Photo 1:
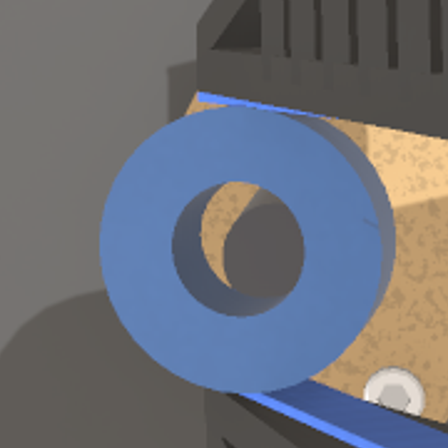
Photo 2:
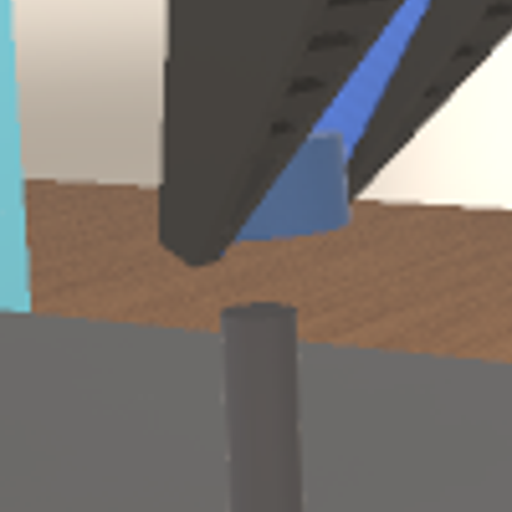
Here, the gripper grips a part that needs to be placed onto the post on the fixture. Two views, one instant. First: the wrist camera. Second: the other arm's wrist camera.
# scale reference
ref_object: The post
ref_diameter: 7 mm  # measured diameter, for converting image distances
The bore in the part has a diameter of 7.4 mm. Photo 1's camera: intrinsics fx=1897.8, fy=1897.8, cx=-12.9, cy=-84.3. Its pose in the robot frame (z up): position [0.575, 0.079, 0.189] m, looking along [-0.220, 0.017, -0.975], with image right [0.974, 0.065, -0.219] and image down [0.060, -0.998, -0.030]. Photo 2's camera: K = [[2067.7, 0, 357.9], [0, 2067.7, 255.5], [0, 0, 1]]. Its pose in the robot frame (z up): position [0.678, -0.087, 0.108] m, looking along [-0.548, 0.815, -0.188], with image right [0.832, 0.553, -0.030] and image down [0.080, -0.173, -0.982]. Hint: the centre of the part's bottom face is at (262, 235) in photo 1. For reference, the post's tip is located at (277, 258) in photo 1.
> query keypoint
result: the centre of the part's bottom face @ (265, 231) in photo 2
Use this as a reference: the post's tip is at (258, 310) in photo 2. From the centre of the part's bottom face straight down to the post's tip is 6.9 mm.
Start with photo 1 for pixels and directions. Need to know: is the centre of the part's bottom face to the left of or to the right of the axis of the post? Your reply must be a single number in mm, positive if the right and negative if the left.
-0.4
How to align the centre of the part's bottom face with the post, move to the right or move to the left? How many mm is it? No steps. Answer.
0.4 mm right
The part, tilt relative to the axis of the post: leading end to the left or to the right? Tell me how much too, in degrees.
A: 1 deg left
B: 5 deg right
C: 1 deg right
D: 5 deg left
B
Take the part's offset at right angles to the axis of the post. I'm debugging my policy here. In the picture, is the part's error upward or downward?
Upward
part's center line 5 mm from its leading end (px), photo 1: (247, 243)
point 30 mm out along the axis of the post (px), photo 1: (233, 350)
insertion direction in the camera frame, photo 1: [0.22, 0.03, 0.98]
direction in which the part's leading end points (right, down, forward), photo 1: [0.30, 0.07, 0.95]
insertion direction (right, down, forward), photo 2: [0.03, 0.98, 0.19]
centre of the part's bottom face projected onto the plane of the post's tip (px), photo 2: (268, 305)
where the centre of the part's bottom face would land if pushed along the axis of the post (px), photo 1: (270, 220)
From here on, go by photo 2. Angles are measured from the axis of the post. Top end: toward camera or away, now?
away
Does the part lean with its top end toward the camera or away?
away
